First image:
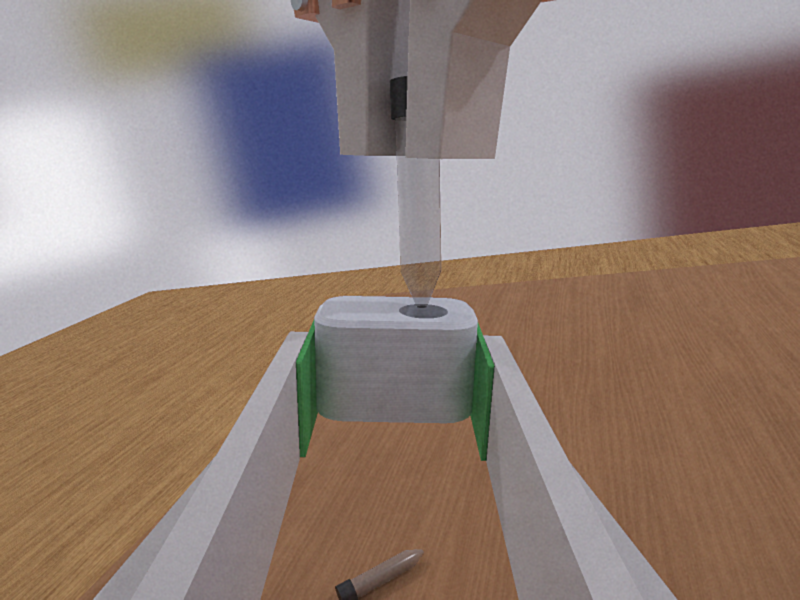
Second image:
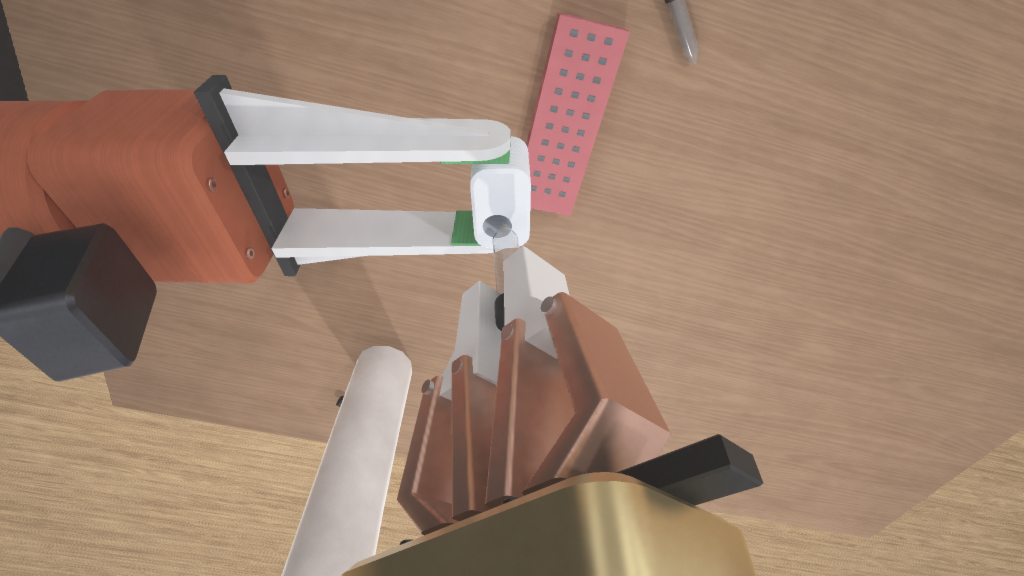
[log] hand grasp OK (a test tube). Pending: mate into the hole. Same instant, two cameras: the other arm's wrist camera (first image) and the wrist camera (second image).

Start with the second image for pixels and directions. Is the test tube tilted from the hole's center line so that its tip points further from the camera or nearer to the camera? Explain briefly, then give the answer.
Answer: If it were straight, the test tube would be seen about 39° from end-on
It's seen about 36° from end-on
Its rear end leans 39 - 36 = 3° nearer to the camera, so its tip points further from the camera
=> Further
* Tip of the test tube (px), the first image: (421, 306)
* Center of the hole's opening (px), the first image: (423, 310)
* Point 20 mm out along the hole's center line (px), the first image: (426, 227)
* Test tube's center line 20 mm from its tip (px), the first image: (419, 224)
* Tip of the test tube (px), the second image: (503, 226)
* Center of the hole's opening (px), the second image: (497, 226)
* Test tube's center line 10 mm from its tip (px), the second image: (505, 241)
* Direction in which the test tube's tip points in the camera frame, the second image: [-0.06, -0.68, 0.73]
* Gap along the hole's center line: 0.2 mm
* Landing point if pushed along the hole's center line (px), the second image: (503, 225)
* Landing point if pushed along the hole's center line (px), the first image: (421, 307)
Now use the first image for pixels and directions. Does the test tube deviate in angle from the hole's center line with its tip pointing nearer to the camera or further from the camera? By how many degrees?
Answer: Nearer, 3°
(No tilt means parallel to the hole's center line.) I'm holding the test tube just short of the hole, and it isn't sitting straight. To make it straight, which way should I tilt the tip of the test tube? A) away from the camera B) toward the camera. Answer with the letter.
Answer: A
